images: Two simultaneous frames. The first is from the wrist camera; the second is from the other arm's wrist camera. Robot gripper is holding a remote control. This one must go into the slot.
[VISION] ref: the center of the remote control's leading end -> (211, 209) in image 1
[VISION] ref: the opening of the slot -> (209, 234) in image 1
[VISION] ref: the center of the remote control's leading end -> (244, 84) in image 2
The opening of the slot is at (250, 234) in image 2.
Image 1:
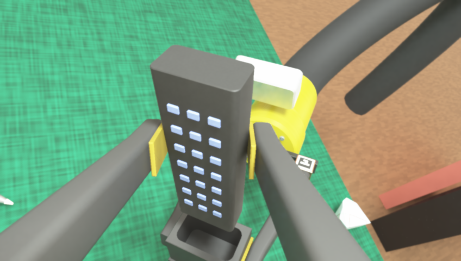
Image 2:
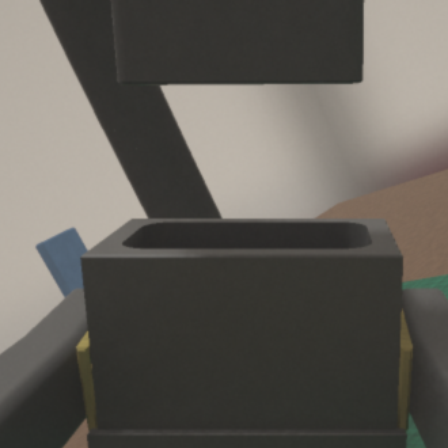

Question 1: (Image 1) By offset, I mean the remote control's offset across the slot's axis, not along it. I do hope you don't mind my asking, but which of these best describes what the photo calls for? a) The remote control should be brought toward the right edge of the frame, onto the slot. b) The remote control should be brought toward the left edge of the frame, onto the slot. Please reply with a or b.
b
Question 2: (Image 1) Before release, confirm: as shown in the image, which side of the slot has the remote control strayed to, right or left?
Right
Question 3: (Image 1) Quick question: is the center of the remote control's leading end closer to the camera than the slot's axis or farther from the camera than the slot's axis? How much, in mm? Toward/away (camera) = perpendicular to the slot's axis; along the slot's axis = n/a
4.4 mm farther
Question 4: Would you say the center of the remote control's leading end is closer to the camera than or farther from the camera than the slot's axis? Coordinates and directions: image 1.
farther
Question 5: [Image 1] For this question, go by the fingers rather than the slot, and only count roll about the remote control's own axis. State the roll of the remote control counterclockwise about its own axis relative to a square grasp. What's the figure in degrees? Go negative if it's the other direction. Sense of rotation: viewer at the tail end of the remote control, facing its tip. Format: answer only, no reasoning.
-22
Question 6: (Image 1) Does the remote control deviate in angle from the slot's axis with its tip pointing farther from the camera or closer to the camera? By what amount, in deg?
1° farther
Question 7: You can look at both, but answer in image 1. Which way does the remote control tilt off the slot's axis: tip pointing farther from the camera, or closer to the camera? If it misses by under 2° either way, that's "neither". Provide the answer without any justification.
neither
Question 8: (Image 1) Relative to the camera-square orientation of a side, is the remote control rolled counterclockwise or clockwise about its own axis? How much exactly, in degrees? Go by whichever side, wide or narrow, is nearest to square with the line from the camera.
29° clockwise
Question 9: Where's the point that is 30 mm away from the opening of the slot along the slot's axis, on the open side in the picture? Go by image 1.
(207, 211)
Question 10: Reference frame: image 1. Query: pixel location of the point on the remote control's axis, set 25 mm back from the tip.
(209, 187)
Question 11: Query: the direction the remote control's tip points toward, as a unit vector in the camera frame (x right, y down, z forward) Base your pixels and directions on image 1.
[-0.02, 0.70, 0.71]
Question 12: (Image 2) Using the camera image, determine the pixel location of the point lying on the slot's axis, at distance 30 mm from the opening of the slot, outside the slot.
(245, 51)
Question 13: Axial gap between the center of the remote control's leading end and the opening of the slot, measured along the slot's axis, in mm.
25.0 mm
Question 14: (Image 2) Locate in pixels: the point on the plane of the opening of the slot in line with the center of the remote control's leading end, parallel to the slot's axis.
(249, 240)
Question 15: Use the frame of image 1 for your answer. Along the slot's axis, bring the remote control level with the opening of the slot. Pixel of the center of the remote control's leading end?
(212, 227)
